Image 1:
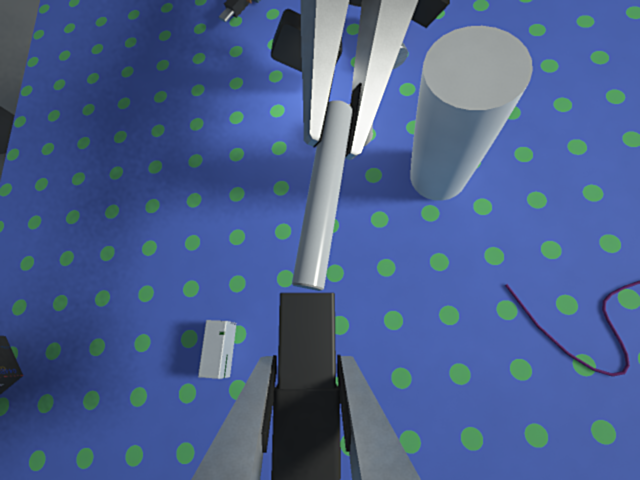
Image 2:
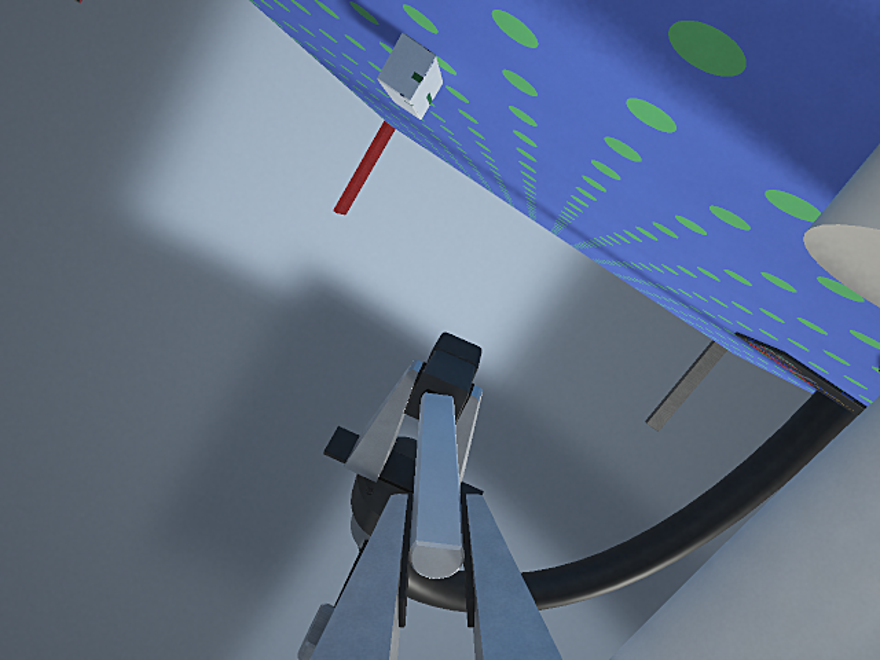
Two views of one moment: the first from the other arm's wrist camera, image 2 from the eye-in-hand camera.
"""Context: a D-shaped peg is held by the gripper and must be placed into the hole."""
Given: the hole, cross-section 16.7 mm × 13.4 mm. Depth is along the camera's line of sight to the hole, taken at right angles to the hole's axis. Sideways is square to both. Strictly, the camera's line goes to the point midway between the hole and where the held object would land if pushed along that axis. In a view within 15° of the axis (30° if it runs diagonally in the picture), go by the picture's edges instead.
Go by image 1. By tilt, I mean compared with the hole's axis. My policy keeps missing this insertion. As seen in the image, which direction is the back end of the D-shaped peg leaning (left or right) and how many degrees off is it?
Right, 9 degrees

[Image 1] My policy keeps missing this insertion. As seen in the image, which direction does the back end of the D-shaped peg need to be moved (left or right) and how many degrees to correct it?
Left, 9 degrees

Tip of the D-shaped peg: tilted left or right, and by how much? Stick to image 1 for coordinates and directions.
Left by 9°

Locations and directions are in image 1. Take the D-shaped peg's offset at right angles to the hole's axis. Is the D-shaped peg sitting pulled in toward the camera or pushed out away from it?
Pushed out away from the camera, 2.1 mm.
